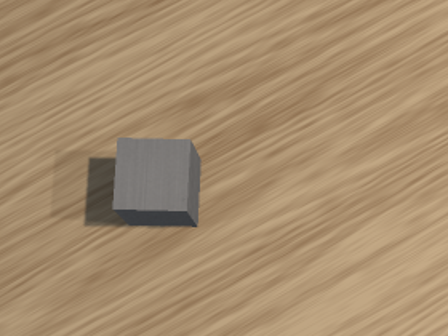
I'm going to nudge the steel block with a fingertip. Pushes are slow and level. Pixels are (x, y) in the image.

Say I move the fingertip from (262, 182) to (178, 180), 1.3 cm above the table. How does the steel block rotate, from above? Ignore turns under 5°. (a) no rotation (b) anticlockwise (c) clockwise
a

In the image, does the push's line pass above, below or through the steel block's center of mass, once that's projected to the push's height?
Through it

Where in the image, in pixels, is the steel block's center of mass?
(158, 183)

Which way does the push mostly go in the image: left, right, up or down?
left
